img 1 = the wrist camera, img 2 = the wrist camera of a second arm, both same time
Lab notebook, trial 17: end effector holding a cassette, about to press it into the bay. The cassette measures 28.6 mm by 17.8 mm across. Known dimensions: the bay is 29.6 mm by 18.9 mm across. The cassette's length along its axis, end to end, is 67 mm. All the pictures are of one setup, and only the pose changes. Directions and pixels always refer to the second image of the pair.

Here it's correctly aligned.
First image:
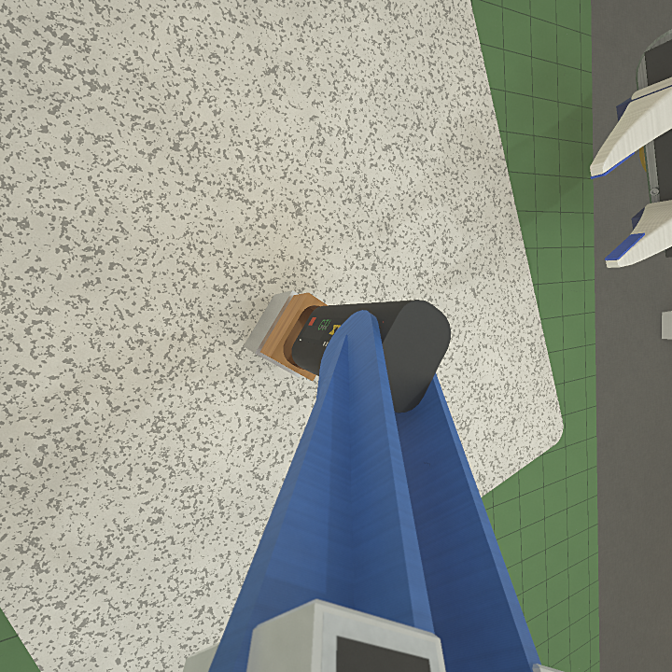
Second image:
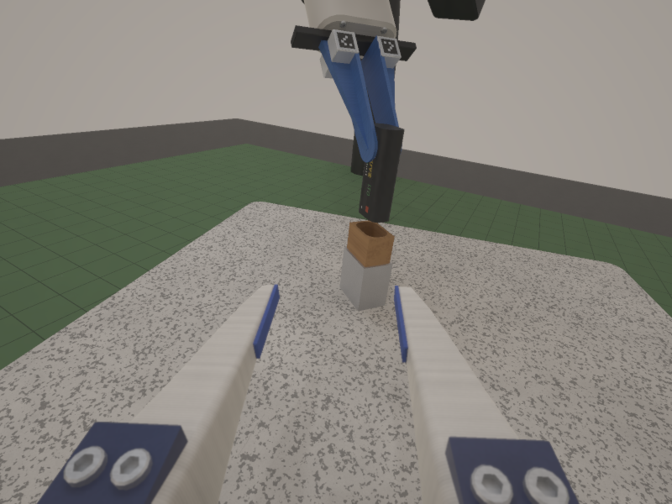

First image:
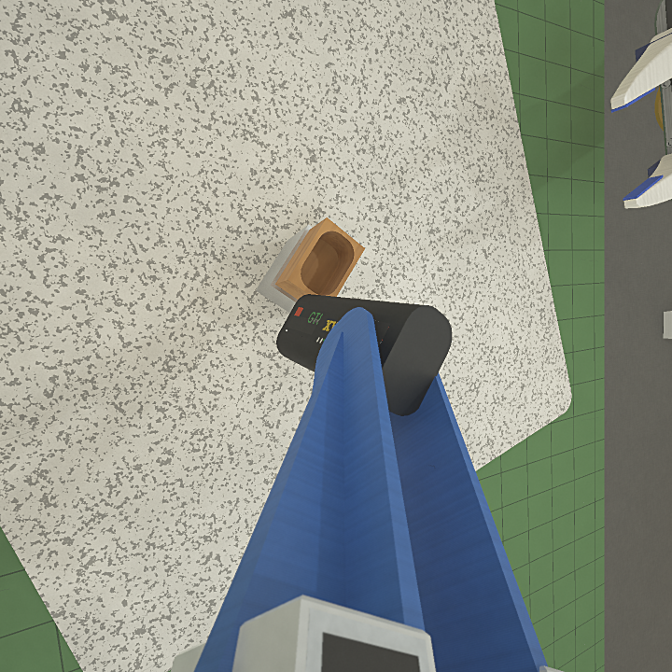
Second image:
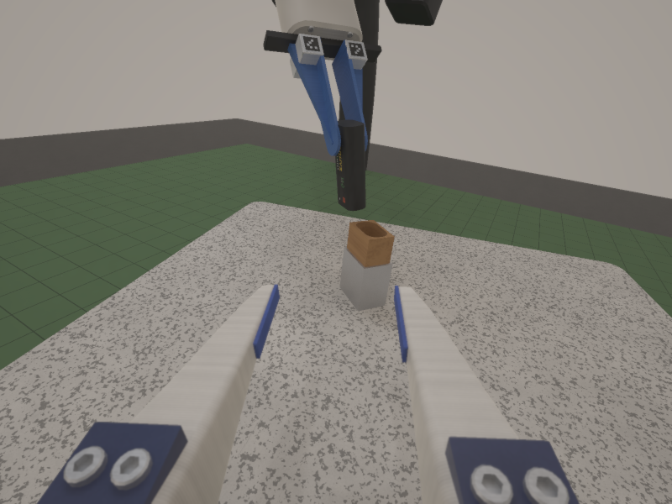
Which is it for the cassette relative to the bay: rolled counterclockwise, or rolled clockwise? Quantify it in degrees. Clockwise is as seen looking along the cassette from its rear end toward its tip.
counterclockwise, 2°
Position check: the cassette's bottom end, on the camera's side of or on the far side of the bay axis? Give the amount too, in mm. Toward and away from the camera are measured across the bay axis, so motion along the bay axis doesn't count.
far side, 26.0 mm
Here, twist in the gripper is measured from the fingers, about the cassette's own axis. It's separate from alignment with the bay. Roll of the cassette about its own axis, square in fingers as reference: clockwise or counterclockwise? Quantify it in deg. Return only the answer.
counterclockwise, 2°
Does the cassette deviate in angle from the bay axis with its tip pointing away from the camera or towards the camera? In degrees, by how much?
away, 4°
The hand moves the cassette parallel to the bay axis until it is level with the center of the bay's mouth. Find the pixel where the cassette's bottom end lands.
(350, 214)
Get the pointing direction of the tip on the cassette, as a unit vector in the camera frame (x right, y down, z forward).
[0.06, 0.85, 0.52]
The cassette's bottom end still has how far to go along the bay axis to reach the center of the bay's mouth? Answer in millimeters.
9.7 mm

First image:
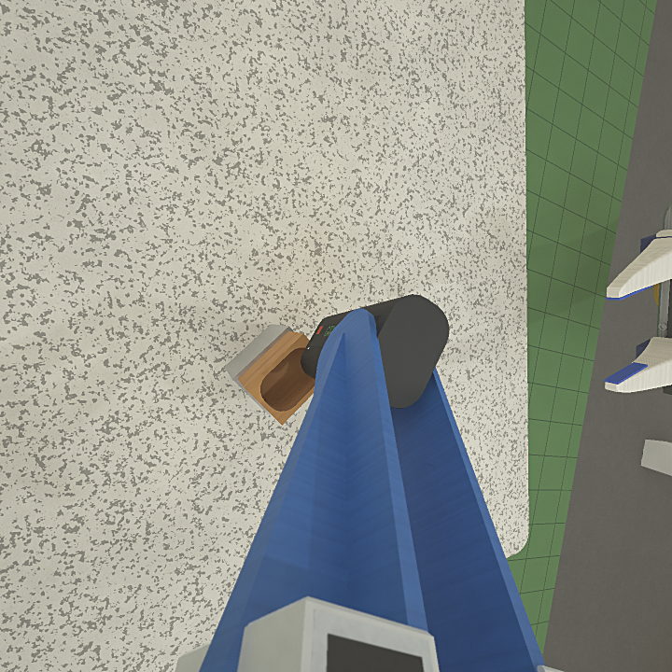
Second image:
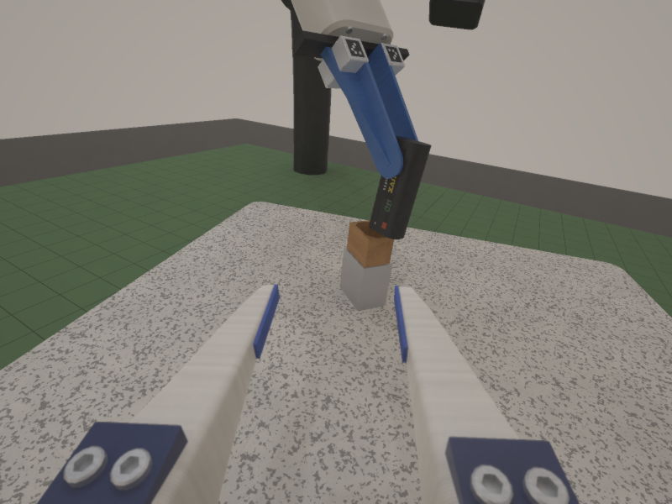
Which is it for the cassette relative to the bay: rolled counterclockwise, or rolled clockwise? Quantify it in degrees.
counterclockwise, 17°
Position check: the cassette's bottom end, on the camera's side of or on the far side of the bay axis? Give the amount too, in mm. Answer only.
camera's side, 15.7 mm
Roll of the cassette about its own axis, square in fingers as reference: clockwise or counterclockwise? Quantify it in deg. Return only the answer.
0°
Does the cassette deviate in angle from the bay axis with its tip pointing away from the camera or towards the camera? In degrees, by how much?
towards, 3°
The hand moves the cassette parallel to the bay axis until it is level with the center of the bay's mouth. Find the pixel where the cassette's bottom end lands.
(384, 239)
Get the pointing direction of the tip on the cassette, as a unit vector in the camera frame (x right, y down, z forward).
[-0.18, 0.89, 0.43]
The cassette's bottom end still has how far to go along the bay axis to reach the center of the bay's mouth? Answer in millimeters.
6.8 mm

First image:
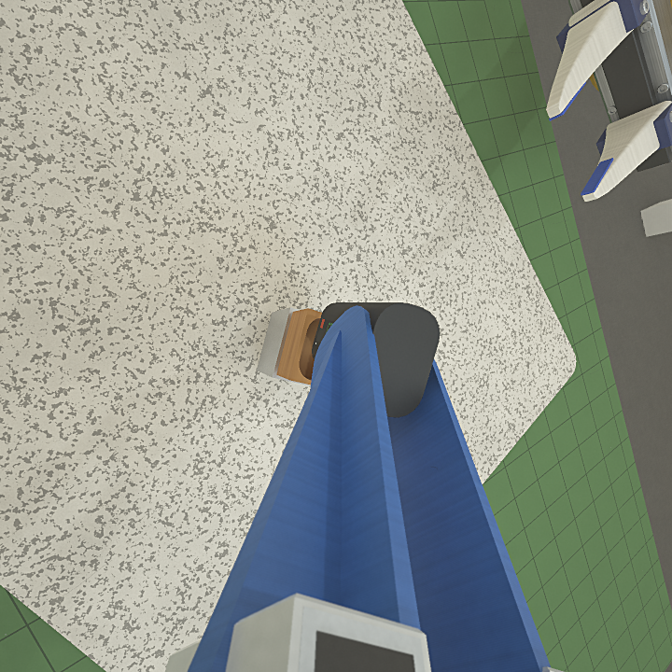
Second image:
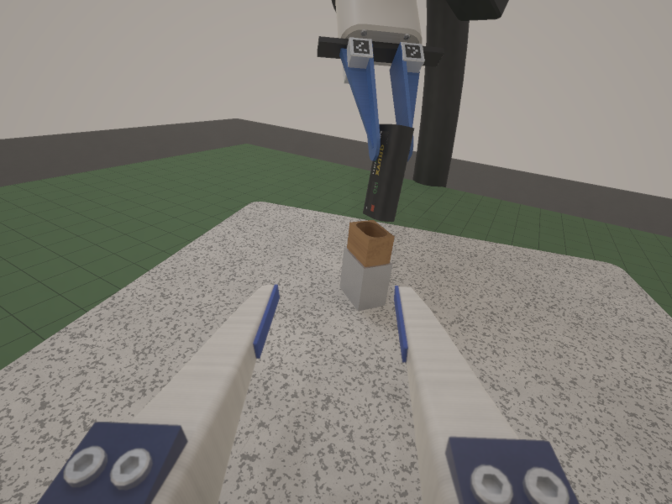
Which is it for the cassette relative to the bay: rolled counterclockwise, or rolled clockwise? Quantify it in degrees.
0°
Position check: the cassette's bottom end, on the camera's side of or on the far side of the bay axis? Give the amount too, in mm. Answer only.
camera's side, 5.4 mm
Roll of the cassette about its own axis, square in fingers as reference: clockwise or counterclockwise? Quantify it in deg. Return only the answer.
counterclockwise, 16°
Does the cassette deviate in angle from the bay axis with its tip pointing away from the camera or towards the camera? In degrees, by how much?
towards, 11°
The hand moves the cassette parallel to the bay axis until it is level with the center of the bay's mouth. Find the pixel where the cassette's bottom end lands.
(375, 232)
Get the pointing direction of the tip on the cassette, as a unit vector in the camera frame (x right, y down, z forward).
[-0.16, 0.94, 0.30]
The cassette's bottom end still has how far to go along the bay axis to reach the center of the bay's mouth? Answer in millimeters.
13.3 mm

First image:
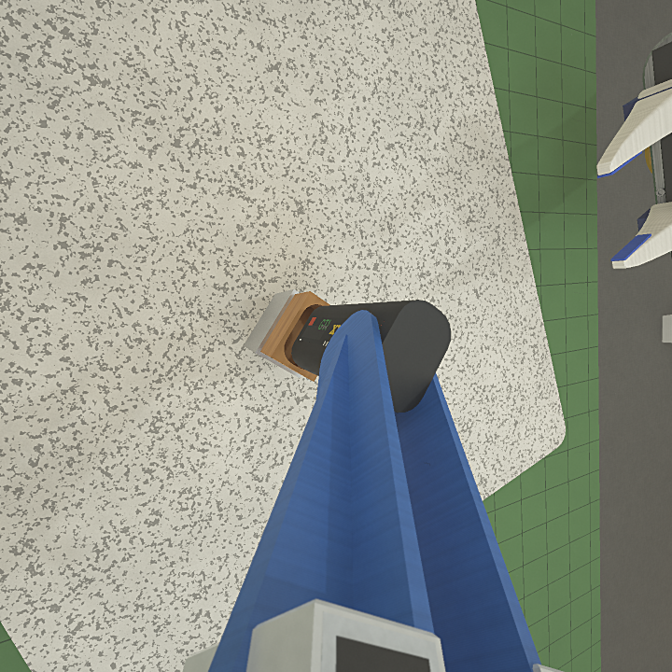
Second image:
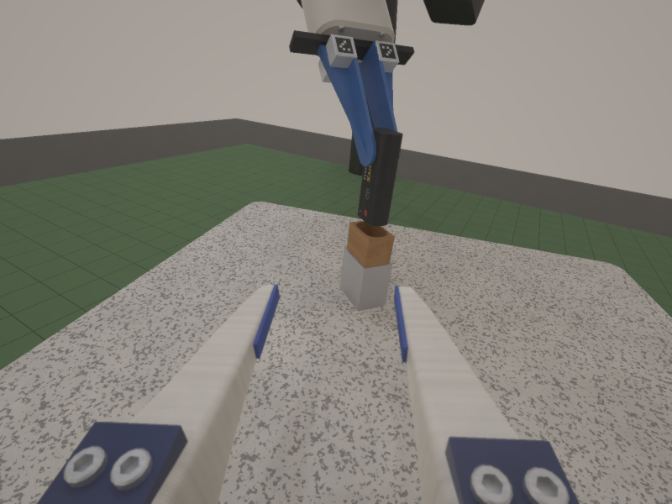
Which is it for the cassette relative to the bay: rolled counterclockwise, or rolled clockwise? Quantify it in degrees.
0°
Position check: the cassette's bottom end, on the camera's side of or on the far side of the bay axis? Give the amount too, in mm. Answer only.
camera's side, 0.1 mm
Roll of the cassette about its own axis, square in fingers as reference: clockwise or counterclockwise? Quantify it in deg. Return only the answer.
0°
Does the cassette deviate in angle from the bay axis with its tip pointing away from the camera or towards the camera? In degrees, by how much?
0°
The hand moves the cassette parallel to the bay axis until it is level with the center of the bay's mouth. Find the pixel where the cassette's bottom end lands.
(370, 229)
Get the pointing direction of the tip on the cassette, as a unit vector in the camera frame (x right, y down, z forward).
[-0.08, 0.88, 0.47]
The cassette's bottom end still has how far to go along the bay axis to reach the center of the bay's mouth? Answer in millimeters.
8.9 mm

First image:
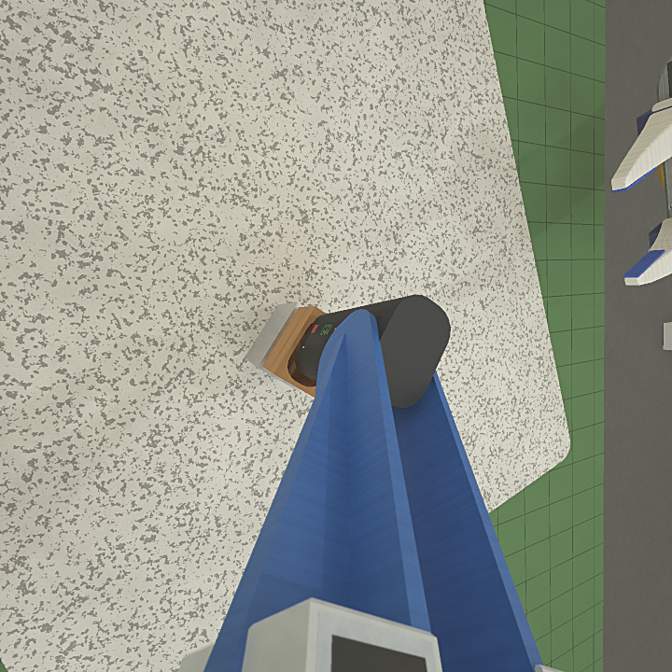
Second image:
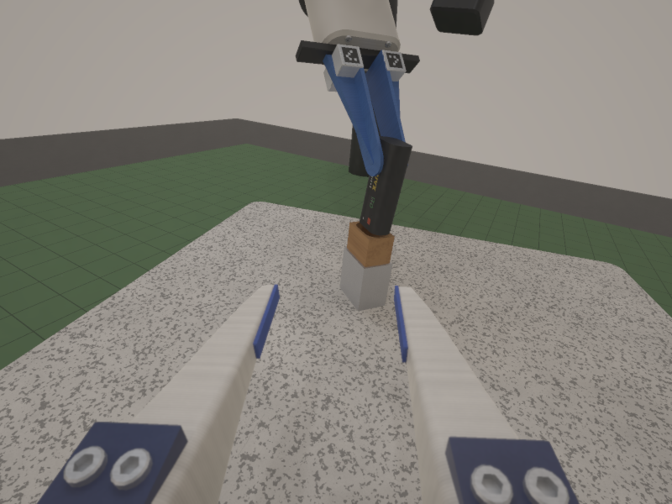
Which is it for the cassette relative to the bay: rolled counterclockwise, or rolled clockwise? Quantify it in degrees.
counterclockwise, 1°
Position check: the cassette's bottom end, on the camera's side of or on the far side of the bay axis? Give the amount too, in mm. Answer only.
camera's side, 2.7 mm
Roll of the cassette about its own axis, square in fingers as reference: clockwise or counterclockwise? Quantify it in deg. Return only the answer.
0°
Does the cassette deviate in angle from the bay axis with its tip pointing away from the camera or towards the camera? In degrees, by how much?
away, 1°
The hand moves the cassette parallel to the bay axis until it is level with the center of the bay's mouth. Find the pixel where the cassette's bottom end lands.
(373, 230)
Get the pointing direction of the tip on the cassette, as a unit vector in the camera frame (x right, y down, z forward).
[-0.16, 0.86, 0.49]
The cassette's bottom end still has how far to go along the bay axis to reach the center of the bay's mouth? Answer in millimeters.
3.4 mm
